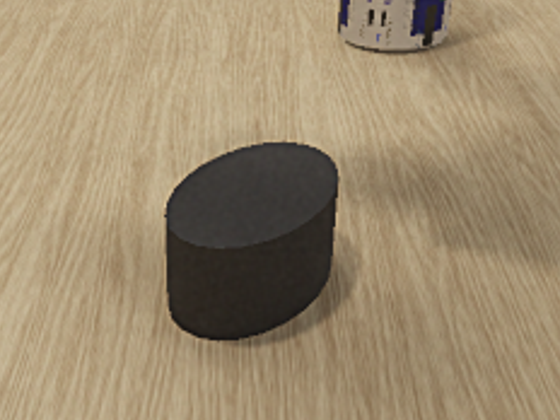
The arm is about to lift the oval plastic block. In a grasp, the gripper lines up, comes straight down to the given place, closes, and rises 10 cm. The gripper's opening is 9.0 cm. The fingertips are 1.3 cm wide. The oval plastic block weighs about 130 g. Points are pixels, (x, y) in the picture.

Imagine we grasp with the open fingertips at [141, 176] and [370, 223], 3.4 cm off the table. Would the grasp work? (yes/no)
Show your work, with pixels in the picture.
Way in: clear.
The fingers overlap it by 0.4 cm from their tips.
Width at the pads: 5.4 cm
Once gripped, the pads press on it head-on.
Weight: about 130 g
Center of mass: [252, 234], 0.0 cm horizontally from the middle of where it's gripped
The pads can hold that.
Answer: yes
